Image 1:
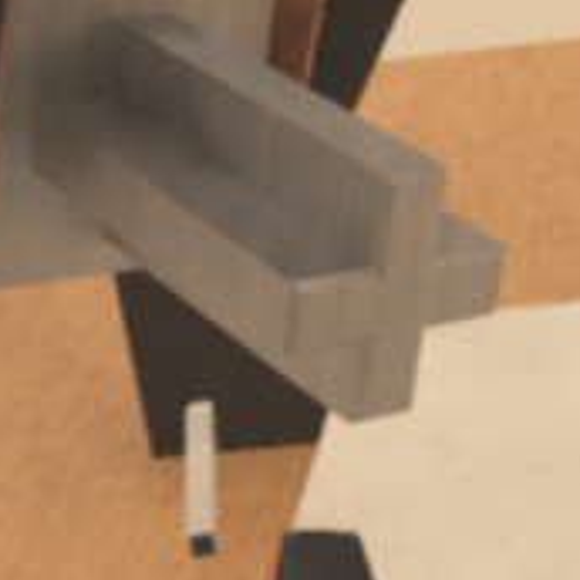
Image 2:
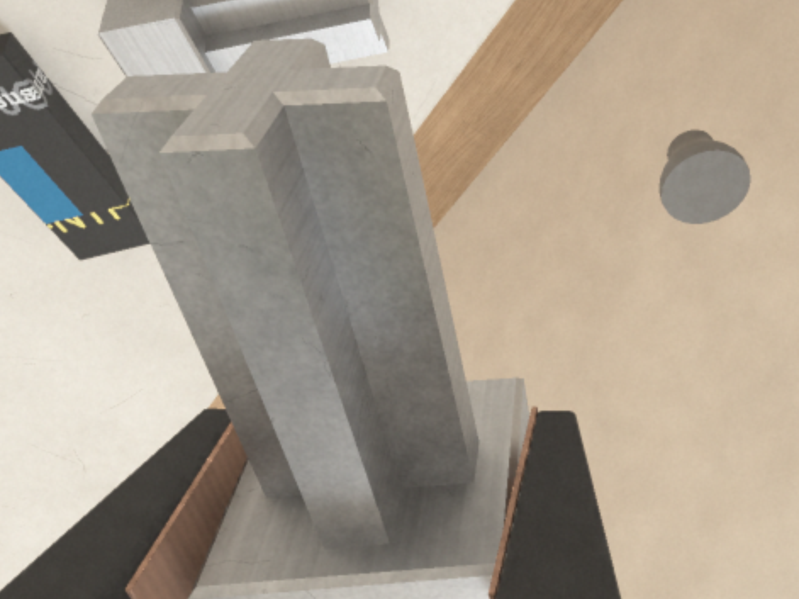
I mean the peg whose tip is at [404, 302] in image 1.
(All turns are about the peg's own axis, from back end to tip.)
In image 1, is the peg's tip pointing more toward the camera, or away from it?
toward
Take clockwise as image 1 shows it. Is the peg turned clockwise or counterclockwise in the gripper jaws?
counterclockwise
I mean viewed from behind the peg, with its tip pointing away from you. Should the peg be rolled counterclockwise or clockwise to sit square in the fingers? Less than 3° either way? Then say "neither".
counterclockwise
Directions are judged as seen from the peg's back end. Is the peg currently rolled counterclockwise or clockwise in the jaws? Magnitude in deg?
clockwise, 7°
